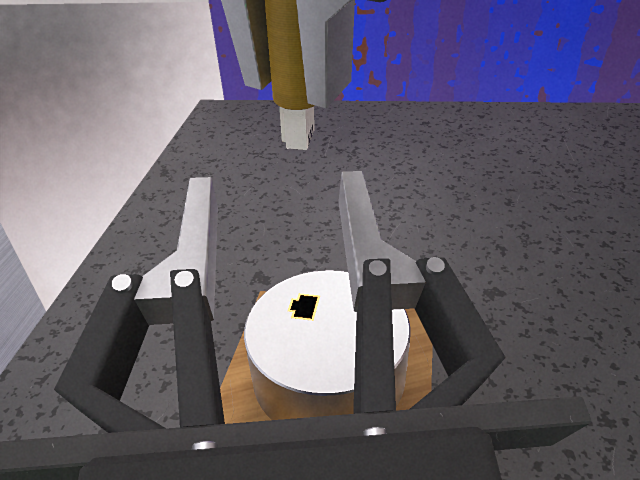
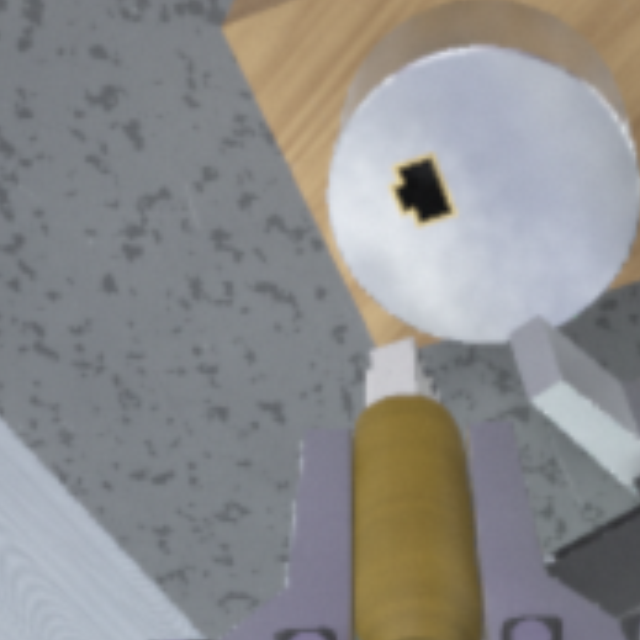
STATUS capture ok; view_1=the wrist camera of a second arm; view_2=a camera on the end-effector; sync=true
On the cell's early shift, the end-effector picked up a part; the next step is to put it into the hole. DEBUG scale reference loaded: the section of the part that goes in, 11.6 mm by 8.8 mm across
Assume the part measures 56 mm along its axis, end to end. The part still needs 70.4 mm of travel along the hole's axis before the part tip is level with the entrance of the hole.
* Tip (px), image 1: (300, 139)
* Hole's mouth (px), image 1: (305, 306)
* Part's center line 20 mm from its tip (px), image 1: (298, 80)
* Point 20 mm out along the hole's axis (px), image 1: (303, 268)
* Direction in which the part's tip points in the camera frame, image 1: [0.01, 0.73, 0.69]
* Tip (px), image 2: (406, 372)
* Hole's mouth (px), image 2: (425, 191)
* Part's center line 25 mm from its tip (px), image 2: (412, 487)
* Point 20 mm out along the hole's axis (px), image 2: (422, 239)
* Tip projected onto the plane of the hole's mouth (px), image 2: (421, 167)
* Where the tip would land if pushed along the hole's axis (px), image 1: (311, 298)

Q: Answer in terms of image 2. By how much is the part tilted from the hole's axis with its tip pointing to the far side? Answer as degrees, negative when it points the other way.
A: -3.8

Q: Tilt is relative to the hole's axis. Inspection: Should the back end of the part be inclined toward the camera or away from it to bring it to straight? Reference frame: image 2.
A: The back end should be inclined 3.8° toward the camera.

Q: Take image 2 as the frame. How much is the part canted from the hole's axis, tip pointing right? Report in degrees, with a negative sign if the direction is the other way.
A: -4.5

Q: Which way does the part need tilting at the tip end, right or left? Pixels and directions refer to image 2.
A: Right

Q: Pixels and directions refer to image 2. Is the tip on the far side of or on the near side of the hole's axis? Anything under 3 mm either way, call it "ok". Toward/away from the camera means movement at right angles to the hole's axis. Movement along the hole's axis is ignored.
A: Near side

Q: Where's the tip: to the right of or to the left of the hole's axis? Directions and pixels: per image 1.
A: Right

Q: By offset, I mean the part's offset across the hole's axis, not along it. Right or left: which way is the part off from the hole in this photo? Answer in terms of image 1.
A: It's off to the right.
